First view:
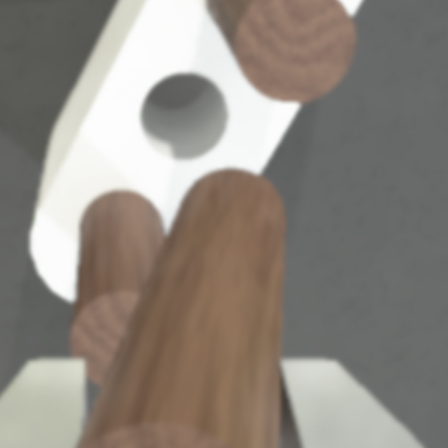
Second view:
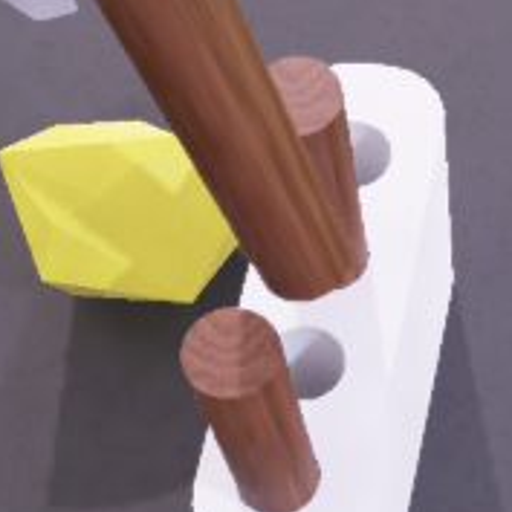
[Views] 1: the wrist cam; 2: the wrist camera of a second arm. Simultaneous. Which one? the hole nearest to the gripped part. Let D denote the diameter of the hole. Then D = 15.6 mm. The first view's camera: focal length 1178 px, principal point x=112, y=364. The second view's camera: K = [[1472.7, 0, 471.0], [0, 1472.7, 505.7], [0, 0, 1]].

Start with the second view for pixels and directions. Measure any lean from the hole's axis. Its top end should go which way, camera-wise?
Toward the camera.
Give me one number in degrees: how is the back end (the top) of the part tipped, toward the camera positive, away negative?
-4°
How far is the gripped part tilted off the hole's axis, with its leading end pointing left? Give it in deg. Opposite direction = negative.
-8
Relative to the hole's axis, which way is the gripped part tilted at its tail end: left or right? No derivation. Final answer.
Left
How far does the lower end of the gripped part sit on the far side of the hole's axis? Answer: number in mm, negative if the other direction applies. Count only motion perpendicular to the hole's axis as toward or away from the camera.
-4.7
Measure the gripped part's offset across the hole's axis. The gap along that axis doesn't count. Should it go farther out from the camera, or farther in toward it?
Farther out from the camera, 4.7 mm.
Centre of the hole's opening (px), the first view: x=184, y=117
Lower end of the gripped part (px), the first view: x=230, y=220
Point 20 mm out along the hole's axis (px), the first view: x=191, y=145
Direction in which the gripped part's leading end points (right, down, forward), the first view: [0.14, -0.34, 0.93]
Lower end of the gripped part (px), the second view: x=305, y=260
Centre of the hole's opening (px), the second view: x=304, y=363
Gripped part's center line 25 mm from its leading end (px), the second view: x=256, y=169
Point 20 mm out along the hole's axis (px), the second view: x=290, y=312
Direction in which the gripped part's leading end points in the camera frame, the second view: [0.17, 0.37, 0.91]
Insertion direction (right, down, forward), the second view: [0.01, 0.35, 0.94]
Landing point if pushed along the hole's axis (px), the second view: x=333, y=379
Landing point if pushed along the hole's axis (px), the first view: x=207, y=145
